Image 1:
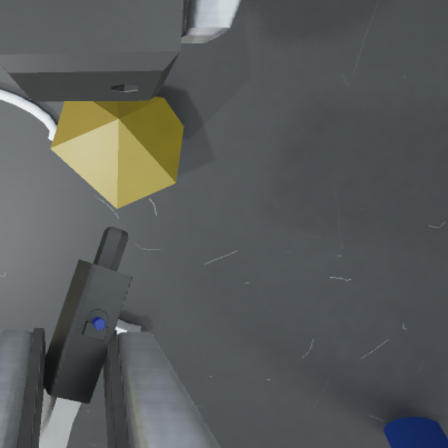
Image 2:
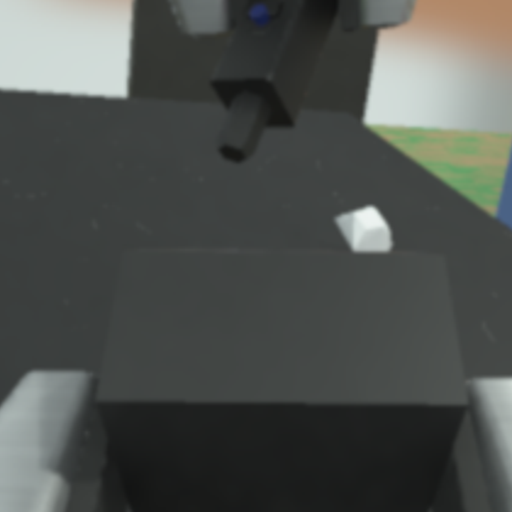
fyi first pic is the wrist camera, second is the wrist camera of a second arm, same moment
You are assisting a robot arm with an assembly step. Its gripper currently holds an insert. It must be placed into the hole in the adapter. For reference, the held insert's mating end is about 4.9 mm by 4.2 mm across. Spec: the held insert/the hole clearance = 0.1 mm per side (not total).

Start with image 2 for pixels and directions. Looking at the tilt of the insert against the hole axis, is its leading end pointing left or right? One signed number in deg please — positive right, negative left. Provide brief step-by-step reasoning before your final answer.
Leading end at [232, 154]
20 mm back along its center line: [282, 33]
If it were straight, that would be at [239, 52]
The difference has a component of 40.6 px right
At about 7.54 px/mm, that's 40.6 / 7.54 = 5.4 mm
Its back end leans asin(5.4 / 20) = 16° that way, so its leading end points left
Final answer: -16
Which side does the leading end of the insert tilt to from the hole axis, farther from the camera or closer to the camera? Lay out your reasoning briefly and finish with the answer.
Leading end at [232, 154]
20 mm back along its center line: [282, 33]
If it were straight, that would be at [239, 52]
The difference has a component of 29.5 px closer to the camera
At about 6.28 px/mm, that's 29.5 / 6.28 = 4.7 mm
Its back end leans asin(4.7 / 20) = 14° that way, so its leading end points farther from the camera
Final answer: Farther
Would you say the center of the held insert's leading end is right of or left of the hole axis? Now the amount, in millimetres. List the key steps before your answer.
Leading end at [232, 154], hole at [216, 312]
Gap along the axis ≈ 24.5 mm
Pushed straight in, it lands at [219, 325]
Its miss has a component of 3.9 px right
Scale that way ≈ 10.37 px/mm
Offset = 3.9 / 10.37 = 0.4 mm
Final answer: 0.4 mm right
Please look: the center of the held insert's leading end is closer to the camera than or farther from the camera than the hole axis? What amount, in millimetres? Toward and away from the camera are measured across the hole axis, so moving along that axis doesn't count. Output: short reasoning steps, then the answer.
Image 2: leading end at [232, 154], hole at [216, 312]
Image 1: leading end at [117, 229], hole at [124, 88]
Let g be the gap along the axis, d the offset away from image 2's camera, and s the offset to the right in image 2
s ≈ 0.4 mm
In image 2 it looks 18.7 mm out along the axis: 0.81 g - 0.58 d = 18.7
In image 1 it looks 24.3 mm out along the axis: 0.97 g + 0.24 d + 0.01 s = 24.3
Solving: g = 24.5 mm, d = 2.0 mm
Final answer: 2.0 mm farther
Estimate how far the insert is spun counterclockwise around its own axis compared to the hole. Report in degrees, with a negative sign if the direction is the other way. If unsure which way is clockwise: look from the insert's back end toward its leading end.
-21
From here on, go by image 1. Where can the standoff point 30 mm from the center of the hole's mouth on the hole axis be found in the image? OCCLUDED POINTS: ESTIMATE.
[118, 259]
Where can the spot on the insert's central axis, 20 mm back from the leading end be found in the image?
[84, 328]
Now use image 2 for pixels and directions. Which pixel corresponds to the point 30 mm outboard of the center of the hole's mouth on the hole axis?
[232, 109]
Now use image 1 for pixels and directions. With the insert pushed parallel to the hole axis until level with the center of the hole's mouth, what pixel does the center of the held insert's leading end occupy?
[123, 91]
